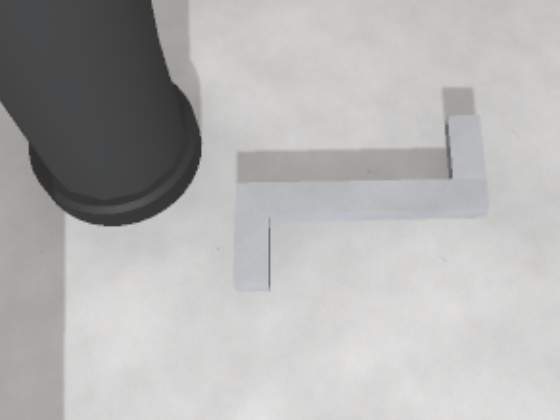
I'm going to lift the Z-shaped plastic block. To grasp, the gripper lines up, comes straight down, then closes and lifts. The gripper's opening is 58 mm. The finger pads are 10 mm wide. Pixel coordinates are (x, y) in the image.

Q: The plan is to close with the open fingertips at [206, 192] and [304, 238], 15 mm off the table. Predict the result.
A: The fingers miss it, and close on air.
